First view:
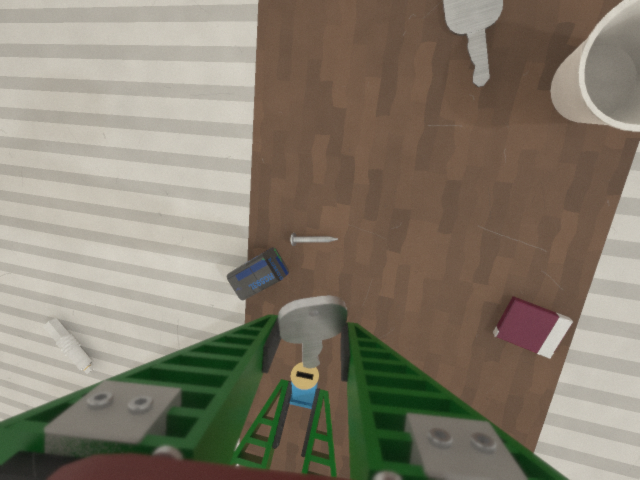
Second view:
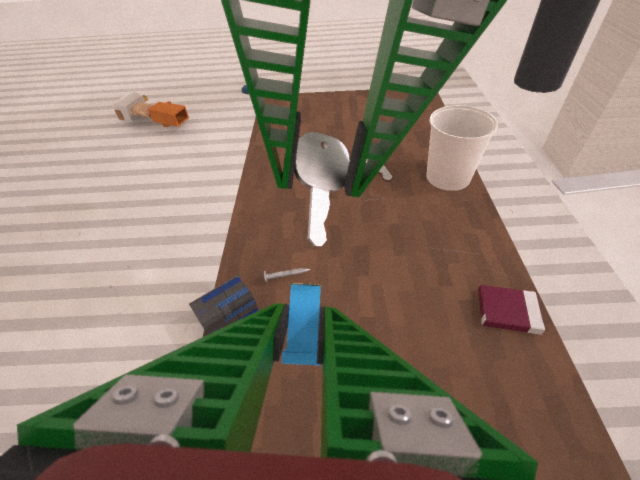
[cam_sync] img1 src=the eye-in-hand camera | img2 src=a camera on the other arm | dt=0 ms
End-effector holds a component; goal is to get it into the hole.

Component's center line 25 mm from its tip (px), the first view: (312, 339)
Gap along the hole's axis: 17.3 mm
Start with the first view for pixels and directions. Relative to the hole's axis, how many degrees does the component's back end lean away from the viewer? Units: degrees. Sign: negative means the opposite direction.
0
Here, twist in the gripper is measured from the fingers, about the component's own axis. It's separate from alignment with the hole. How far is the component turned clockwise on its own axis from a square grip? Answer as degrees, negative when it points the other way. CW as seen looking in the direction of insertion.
-16
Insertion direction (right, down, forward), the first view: [-0.03, 0.70, 0.72]
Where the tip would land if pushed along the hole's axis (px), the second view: (315, 285)
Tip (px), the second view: (317, 246)
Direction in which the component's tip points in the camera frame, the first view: [-0.03, 0.70, 0.72]
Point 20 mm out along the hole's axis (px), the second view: (308, 240)
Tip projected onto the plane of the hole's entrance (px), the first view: (311, 380)
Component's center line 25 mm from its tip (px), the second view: (320, 193)
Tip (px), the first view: (311, 365)
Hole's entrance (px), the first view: (304, 375)
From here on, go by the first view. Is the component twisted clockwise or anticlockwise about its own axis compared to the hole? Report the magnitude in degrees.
22° anticlockwise
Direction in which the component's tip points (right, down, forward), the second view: [-0.05, 0.97, -0.22]
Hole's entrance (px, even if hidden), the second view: (305, 285)
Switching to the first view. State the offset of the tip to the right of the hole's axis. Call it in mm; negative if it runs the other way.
3.5
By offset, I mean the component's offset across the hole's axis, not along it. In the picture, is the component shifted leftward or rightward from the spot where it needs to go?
It's shifted rightward.
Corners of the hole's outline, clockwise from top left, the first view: (297, 370), (313, 374), (312, 380), (295, 376)
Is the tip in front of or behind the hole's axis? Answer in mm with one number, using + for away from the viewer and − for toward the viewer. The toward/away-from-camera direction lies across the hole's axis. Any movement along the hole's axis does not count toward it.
-2.6
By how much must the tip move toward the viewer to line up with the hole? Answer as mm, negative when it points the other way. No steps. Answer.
-2.6
